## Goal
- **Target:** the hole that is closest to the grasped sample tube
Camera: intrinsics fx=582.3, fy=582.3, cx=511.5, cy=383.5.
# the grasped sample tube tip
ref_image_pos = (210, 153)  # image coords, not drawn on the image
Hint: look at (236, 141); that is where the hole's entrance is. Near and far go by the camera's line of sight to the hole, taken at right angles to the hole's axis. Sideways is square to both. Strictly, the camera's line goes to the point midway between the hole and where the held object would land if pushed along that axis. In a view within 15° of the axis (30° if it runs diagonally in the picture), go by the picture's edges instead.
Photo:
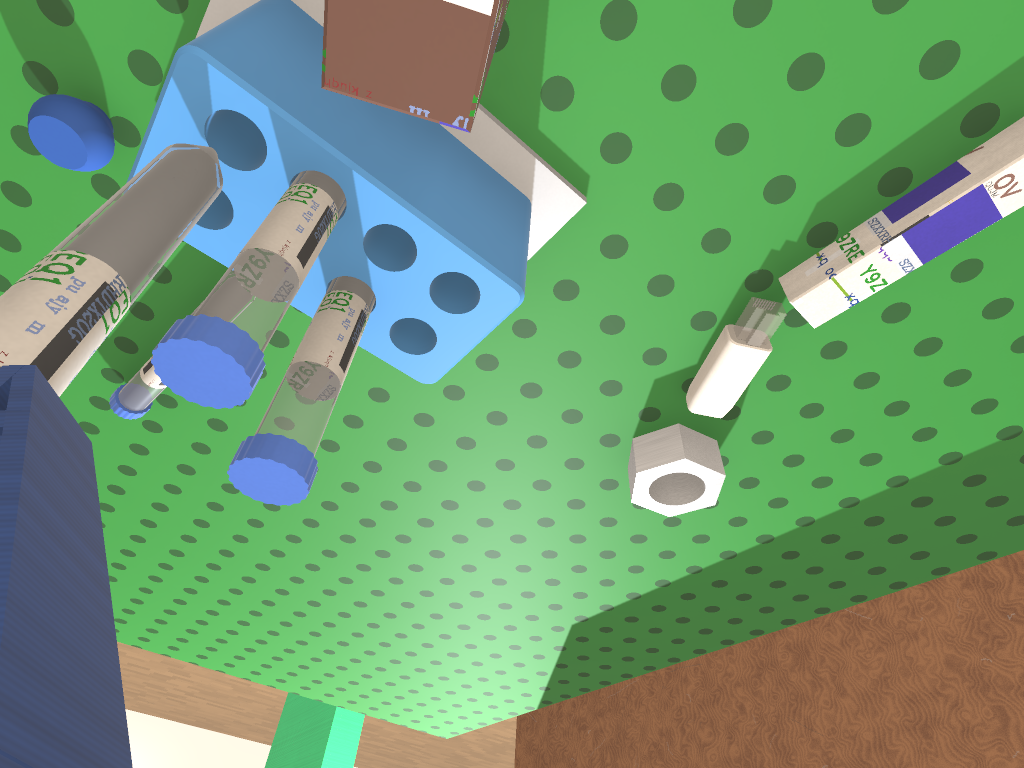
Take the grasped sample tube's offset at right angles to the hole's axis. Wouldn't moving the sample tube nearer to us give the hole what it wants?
Yes

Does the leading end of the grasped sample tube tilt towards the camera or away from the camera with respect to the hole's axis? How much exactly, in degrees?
Away, 6 degrees

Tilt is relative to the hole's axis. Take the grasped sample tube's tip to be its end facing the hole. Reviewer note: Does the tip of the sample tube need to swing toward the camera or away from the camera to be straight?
The tip needs to swing 6° toward the camera.

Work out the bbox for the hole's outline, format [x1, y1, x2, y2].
[204, 109, 267, 171]

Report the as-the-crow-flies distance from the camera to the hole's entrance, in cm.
15.3 cm

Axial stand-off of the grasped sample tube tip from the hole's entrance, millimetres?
1.5 mm

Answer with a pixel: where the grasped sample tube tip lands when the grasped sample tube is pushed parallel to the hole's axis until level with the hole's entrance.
(212, 150)

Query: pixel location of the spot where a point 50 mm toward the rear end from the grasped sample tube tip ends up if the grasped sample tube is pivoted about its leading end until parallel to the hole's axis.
(75, 280)
